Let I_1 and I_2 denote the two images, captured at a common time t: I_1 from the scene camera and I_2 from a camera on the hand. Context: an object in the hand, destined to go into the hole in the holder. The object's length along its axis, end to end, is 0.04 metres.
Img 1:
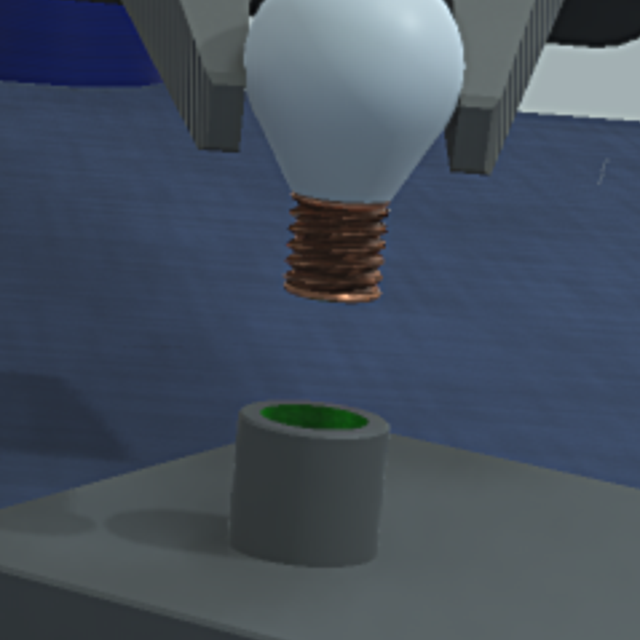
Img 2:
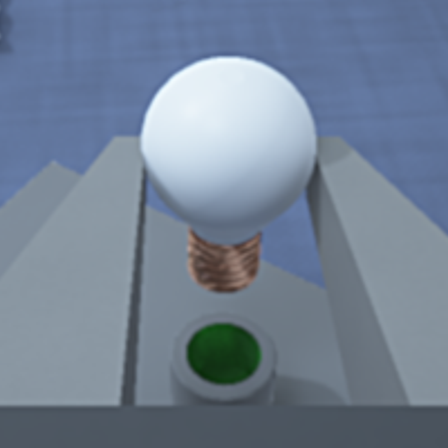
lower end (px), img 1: (331, 293)
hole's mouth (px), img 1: (314, 417)
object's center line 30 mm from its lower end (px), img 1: (356, 41)
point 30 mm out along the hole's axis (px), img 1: (338, 170)
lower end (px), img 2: (223, 267)
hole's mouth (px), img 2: (223, 353)
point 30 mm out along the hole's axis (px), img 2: (229, 231)
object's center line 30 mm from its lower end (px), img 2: (229, 129)
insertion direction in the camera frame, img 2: [0.00, 0.79, 0.62]
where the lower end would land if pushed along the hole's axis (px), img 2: (220, 329)
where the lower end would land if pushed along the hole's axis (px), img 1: (318, 426)
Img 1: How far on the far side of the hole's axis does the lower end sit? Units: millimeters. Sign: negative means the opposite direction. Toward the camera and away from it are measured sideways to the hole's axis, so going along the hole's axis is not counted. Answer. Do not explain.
-5.0
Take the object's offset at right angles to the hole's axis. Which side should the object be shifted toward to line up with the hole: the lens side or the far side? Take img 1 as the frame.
the far side
